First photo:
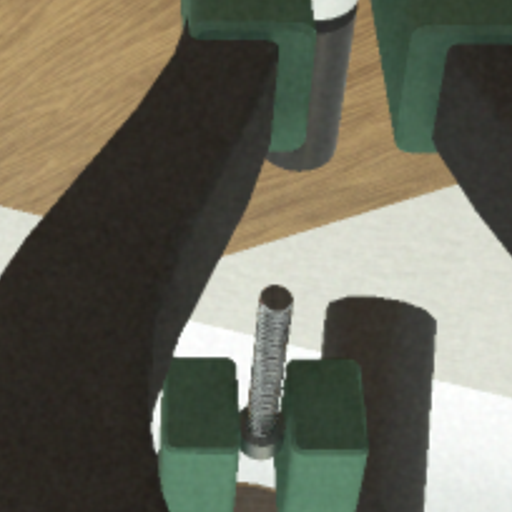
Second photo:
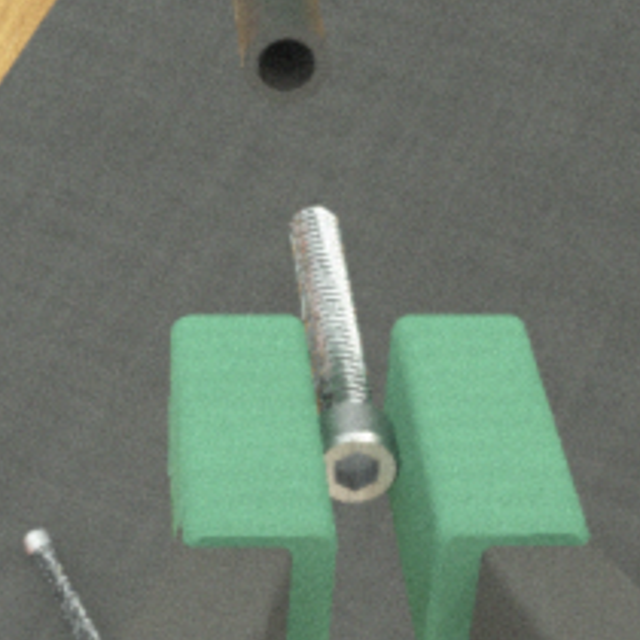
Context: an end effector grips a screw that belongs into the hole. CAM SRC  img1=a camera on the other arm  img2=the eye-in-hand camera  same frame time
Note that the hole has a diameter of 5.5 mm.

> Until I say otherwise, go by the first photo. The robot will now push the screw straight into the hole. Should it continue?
Yes. It's lined up and straight, so guide it straight in.
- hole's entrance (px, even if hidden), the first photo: [296, 139]
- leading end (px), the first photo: [276, 298]
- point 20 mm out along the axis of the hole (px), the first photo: [281, 254]
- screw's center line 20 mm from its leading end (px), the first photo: [265, 391]
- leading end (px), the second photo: [314, 226]
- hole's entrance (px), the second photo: [286, 65]
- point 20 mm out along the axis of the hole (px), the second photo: [305, 174]
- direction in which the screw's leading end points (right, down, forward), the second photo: [-0.03, -0.57, 0.82]
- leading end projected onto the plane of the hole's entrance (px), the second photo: [286, 65]
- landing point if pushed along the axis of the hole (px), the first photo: [296, 139]
